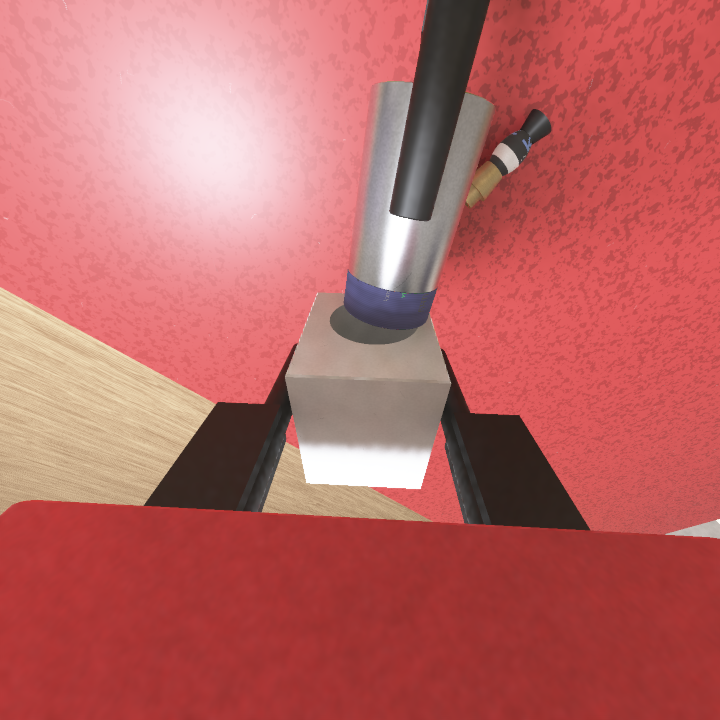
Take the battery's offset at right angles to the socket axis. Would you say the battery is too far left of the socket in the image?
No
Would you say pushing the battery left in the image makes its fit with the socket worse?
No
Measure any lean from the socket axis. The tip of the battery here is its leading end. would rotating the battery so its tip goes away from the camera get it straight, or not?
yes
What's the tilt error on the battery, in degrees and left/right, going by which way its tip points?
7.6° left
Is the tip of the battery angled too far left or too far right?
Too far left
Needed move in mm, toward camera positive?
4.6 mm
